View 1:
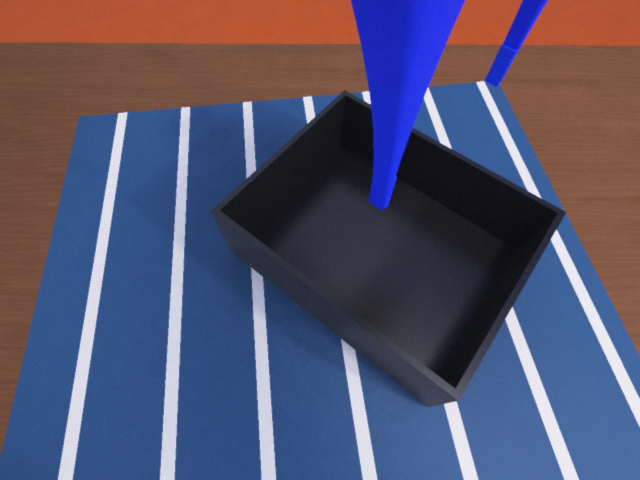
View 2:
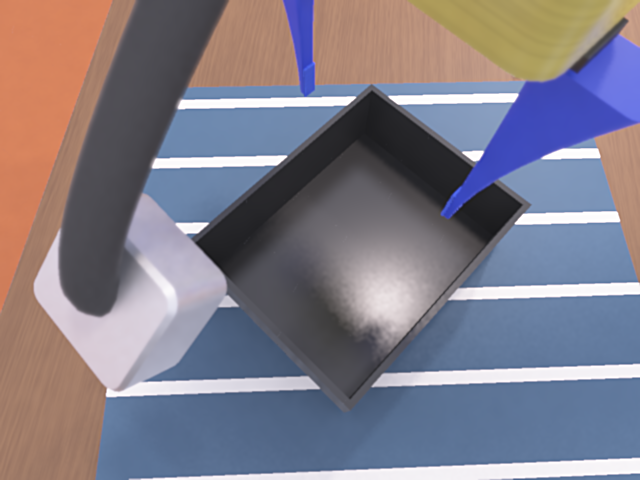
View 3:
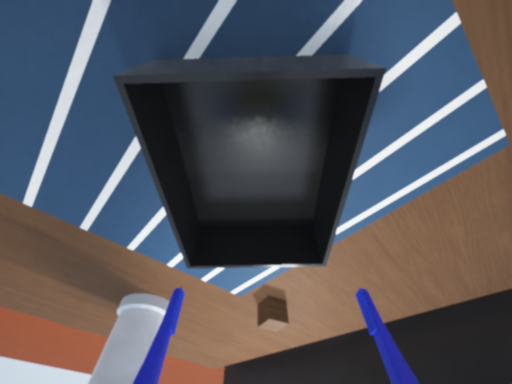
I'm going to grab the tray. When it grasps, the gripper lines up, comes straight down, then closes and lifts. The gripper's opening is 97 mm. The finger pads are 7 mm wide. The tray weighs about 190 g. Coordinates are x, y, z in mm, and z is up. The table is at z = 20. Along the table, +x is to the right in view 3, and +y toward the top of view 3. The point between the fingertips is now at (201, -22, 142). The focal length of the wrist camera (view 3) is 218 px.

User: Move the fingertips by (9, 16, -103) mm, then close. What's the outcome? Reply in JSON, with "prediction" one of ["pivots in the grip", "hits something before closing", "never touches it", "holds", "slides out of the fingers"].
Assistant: {"prediction": "hits something before closing"}
